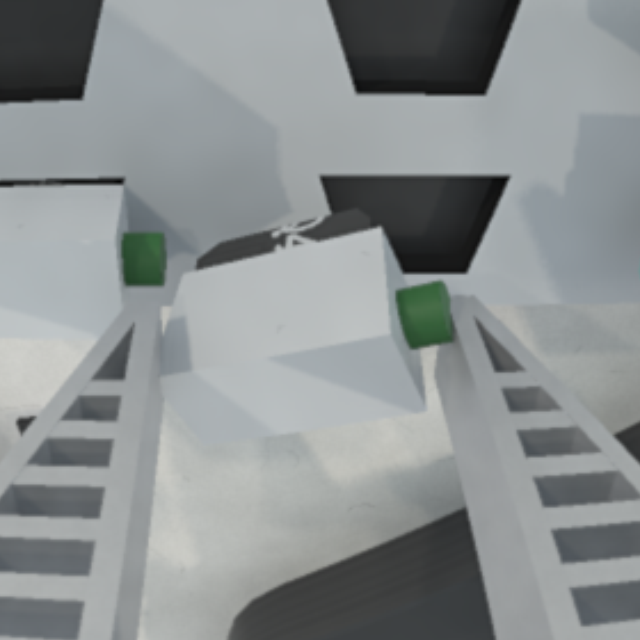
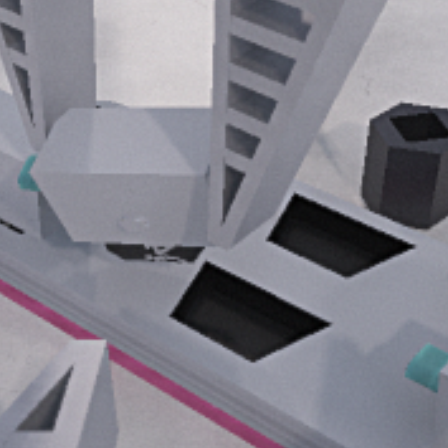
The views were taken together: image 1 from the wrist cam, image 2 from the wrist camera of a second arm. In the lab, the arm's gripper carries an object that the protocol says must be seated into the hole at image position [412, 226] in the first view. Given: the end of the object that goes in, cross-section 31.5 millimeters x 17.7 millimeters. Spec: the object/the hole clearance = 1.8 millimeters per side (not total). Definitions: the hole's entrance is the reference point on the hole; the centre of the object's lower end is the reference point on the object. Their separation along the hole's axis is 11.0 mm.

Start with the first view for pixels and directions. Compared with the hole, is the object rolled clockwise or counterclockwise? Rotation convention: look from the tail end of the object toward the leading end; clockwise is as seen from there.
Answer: Counterclockwise

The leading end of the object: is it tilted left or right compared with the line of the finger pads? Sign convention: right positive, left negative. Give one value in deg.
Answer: 7

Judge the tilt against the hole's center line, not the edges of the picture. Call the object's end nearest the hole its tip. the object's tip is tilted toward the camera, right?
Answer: yes

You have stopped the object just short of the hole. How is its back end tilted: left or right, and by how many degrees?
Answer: Left, 8°

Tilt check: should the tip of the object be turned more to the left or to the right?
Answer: left

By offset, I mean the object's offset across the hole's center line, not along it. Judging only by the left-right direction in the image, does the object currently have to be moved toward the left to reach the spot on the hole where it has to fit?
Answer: No
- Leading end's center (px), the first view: (302, 253)
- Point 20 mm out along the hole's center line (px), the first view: (429, 282)
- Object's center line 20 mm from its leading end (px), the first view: (293, 342)
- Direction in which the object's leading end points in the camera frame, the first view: [0.18, -0.72, 0.67]
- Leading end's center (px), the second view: (167, 237)
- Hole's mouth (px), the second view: (239, 314)
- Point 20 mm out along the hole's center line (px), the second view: (242, 244)
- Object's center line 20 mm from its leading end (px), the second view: (143, 175)
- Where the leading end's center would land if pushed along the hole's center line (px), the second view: (168, 274)
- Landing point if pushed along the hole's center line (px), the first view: (300, 223)

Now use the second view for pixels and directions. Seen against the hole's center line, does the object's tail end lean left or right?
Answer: Left

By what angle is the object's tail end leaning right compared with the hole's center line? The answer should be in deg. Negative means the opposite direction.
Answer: -14
